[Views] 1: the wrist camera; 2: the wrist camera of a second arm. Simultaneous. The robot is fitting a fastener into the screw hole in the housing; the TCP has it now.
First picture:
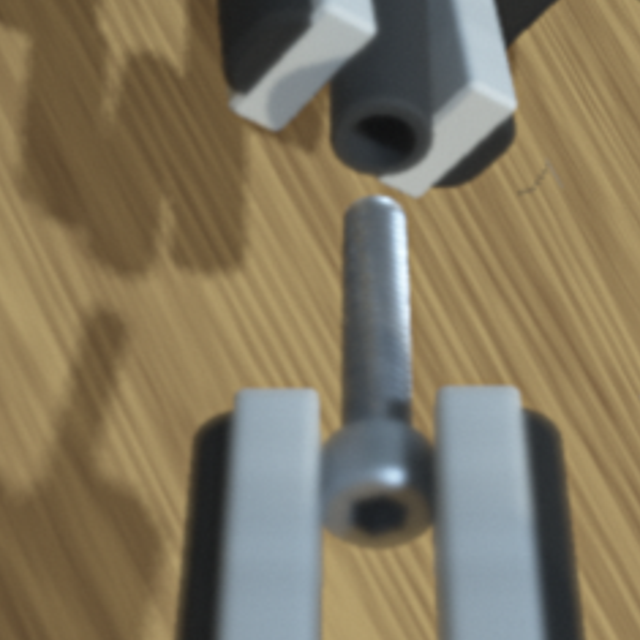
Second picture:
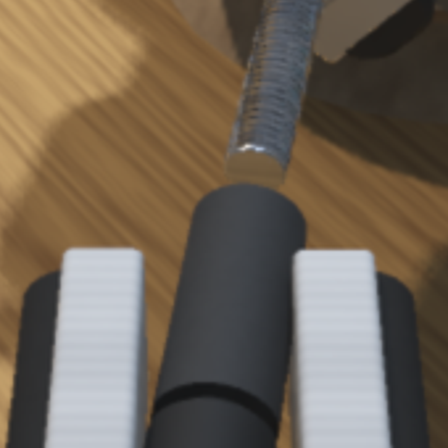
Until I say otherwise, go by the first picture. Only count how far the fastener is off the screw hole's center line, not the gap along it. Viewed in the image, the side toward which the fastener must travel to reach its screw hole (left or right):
Right
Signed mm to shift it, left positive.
-0.7 mm
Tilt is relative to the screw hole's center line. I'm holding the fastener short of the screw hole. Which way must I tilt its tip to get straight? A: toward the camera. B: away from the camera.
A
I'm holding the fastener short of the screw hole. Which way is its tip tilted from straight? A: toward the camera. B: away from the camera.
B
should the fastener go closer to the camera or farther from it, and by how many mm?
closer to the camera, 1.7 mm
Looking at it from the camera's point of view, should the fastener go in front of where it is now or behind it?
front
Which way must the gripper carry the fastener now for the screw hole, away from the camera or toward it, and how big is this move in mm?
Toward the camera, 1.7 mm.
